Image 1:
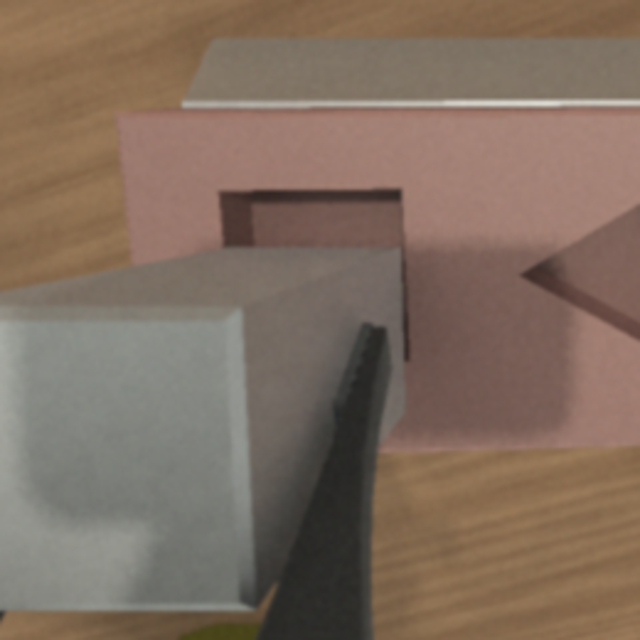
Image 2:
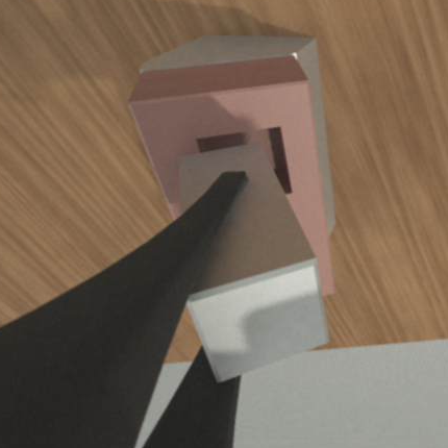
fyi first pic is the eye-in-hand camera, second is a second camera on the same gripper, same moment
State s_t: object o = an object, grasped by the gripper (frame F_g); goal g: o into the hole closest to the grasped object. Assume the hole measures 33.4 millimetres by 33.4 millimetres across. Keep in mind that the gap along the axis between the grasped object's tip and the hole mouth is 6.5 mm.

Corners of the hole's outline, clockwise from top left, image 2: (195, 138), (280, 126), (292, 193), (216, 207)
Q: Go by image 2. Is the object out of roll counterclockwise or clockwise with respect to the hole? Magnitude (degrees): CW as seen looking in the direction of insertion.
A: 0°
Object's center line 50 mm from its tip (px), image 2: (246, 248)
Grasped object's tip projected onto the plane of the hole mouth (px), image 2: (228, 174)
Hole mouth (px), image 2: (247, 168)
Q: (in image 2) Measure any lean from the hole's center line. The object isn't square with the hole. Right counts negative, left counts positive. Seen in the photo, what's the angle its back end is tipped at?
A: -5°
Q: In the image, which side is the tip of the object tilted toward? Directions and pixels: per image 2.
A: Left
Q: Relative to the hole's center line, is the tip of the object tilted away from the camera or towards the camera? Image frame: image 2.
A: Away
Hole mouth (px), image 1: (316, 278)
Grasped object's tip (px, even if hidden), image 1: (321, 329)
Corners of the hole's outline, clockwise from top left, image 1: (218, 190), (402, 188), (410, 361), (233, 365)
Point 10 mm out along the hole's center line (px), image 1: (305, 289)
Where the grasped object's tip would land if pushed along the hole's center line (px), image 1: (327, 320)
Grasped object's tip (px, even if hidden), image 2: (229, 182)
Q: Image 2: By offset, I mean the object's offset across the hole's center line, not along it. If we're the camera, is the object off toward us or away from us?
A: away from us
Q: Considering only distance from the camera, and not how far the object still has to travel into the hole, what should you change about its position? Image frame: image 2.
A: Move it closer to the camera
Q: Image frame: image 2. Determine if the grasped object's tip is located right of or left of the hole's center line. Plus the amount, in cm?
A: Left, 0.8 cm
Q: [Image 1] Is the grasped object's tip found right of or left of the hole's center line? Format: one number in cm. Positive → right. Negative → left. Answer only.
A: 0.2
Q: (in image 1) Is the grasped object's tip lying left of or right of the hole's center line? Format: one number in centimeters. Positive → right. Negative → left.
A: 0.2
